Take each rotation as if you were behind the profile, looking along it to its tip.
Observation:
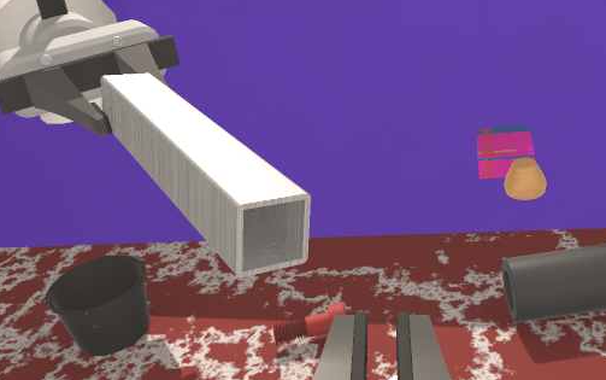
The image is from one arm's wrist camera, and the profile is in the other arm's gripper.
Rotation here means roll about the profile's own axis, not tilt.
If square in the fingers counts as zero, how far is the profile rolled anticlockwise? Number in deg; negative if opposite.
13

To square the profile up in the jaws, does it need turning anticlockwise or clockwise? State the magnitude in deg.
clockwise, 13°
